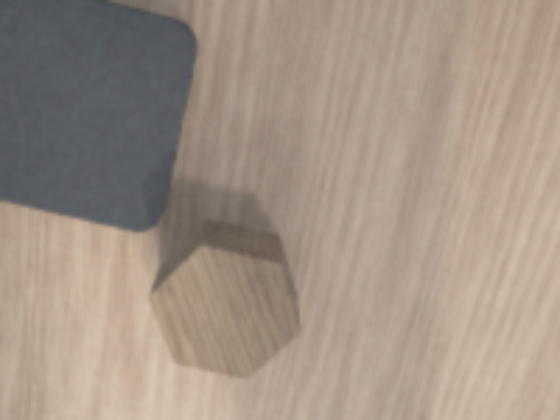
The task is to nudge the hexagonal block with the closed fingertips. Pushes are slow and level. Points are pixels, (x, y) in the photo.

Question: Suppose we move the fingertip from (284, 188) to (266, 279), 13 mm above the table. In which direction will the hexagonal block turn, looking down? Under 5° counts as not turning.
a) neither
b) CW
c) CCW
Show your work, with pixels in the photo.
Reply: In the photo, it goes mostly down.
The center of mass is at (227, 298).
The push's line passes right of the center of mass.
Pushing down, right of the center of mass, turns it clockwise.
Answer: b
